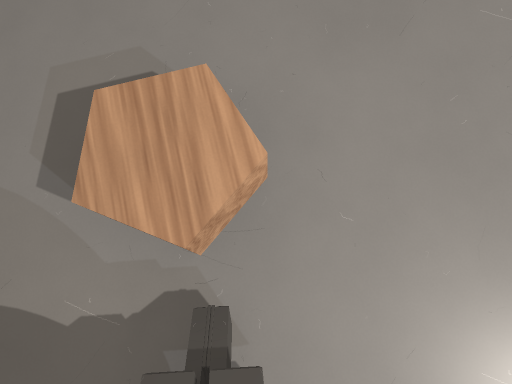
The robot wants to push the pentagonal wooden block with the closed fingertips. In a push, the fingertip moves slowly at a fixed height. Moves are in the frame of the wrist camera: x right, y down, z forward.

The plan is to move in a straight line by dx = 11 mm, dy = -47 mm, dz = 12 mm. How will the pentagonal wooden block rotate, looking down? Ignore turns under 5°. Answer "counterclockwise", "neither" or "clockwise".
counterclockwise

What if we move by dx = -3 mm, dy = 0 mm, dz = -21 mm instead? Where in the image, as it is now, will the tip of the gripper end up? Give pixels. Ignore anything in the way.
(196, 337)

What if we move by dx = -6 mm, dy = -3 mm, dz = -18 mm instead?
(188, 324)

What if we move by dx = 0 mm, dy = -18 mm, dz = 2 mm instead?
(214, 263)

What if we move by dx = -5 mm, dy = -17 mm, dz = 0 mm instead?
(198, 269)
